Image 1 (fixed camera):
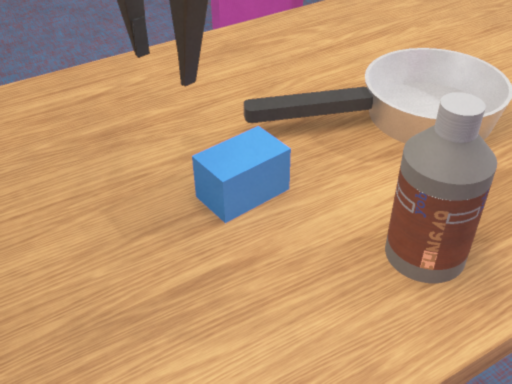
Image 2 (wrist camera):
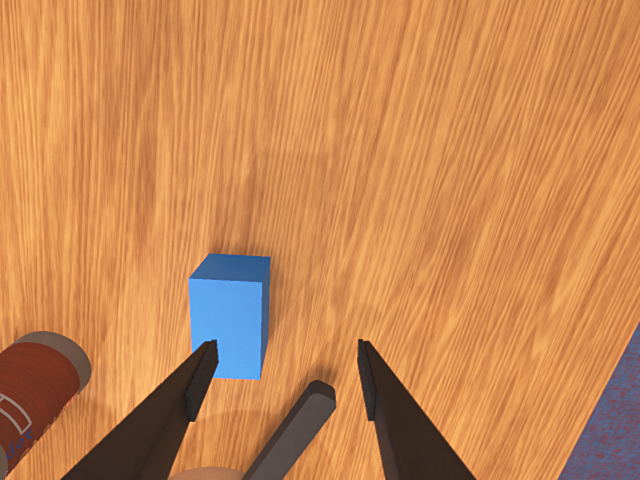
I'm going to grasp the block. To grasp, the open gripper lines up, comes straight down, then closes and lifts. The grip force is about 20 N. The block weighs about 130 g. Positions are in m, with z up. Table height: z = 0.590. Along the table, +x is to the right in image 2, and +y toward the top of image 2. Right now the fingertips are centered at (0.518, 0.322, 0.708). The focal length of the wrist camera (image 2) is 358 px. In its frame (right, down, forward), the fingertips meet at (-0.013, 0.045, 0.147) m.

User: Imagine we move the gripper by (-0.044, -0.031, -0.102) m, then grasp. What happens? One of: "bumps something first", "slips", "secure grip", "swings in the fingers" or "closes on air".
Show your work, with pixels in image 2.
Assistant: Open fingertips: (195, 302) and (276, 302)
Their height above the table: 0.016 m
Way in: clear.
The fingers overlap it by 0.028 m from their tips.
Width at the pads: 0.044 m
Once gripped, the pads press on it head-on.
Weight: about 130 g
Center of mass: (233, 314), 0.006 m horizontally from the middle of where it's gripped
The pads can hold that.
Answer: secure grip

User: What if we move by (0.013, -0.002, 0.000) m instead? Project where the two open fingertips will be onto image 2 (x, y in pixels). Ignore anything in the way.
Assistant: (250, 353) and (389, 353)

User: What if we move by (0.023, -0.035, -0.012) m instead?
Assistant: (281, 398) and (401, 398)

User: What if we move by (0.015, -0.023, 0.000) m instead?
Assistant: (257, 396) and (390, 395)

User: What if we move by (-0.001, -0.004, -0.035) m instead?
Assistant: (234, 315) and (347, 315)

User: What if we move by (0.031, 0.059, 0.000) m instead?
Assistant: (289, 208) and (446, 209)

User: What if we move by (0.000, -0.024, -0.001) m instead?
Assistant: (225, 396) and (356, 396)

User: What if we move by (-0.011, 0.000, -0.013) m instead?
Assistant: (201, 332) and (329, 332)
